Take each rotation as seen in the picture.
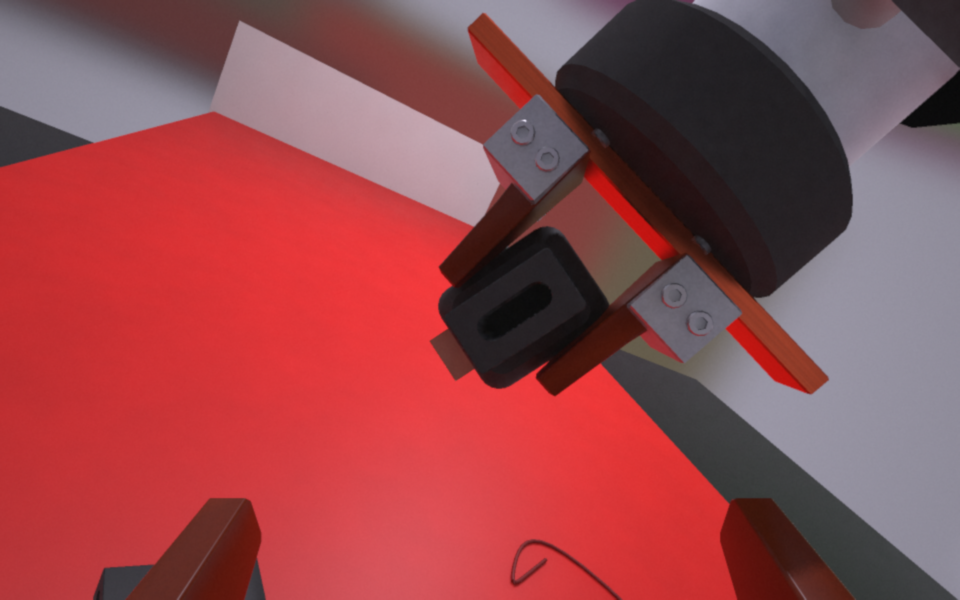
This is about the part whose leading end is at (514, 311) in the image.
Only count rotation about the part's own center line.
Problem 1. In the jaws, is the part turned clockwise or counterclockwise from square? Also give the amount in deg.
clockwise, 9 deg
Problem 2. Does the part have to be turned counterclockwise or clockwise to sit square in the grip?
counterclockwise
